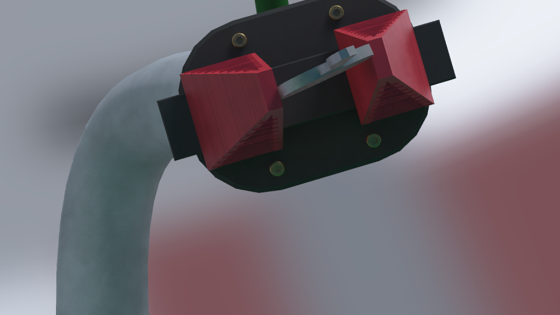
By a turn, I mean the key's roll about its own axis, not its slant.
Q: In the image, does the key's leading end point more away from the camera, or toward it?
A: Toward
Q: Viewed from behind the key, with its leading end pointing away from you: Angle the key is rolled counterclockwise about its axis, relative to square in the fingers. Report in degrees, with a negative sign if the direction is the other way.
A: -8.7
